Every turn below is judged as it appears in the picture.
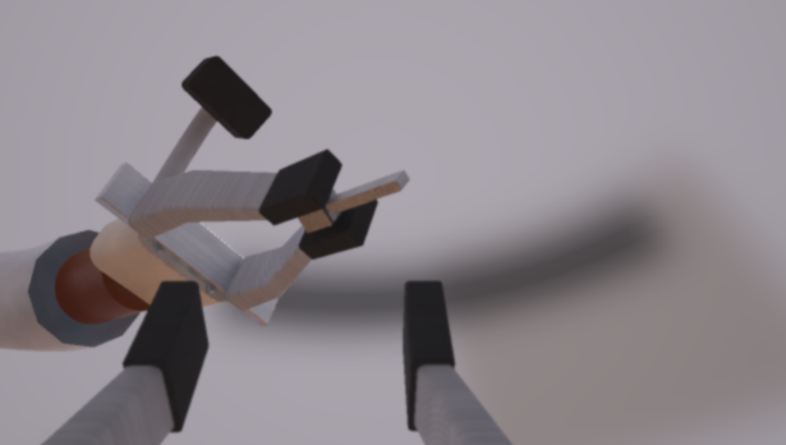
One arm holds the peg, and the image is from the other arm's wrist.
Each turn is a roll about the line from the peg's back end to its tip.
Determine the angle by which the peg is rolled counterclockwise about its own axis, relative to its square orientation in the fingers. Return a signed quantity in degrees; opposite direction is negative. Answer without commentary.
-18
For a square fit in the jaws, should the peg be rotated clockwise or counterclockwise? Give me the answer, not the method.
Counterclockwise
